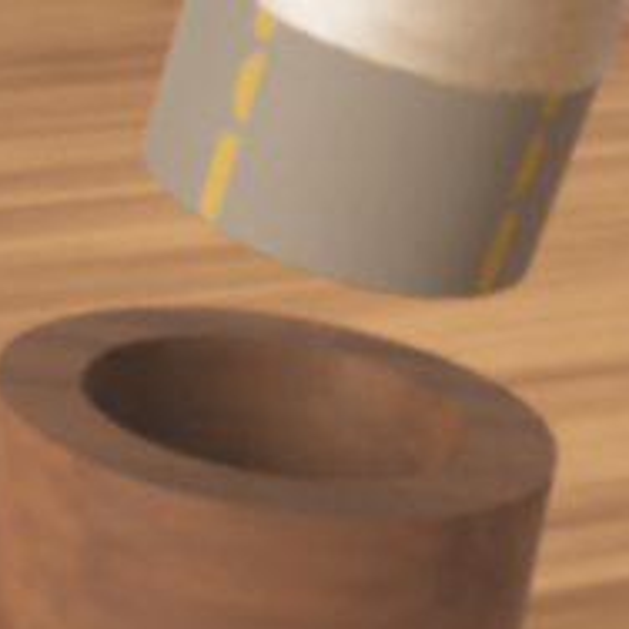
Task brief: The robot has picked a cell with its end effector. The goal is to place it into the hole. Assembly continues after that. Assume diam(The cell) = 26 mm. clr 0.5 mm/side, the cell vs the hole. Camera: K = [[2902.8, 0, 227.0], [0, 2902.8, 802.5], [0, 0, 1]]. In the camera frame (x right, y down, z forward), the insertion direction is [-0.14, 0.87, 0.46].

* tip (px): (337, 204)
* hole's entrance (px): (276, 404)
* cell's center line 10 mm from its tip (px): (385, 58)
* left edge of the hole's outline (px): (82, 372)
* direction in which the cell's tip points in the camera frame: [-0.28, 0.79, 0.54]
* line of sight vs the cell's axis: 69°
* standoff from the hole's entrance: 16.3 mm
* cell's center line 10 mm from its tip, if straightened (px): (362, 49)
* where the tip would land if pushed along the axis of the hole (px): (297, 441)

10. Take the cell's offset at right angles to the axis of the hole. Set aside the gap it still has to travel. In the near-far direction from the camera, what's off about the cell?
It's too near the camera.

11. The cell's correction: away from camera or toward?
Away from the camera.

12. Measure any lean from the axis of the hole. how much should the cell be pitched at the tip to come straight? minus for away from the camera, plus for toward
+5°

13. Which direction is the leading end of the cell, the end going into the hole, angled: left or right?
left

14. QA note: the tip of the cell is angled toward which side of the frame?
Left

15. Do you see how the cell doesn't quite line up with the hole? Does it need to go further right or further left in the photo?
It needs to go further left.

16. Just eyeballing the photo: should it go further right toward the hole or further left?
It should go further left.
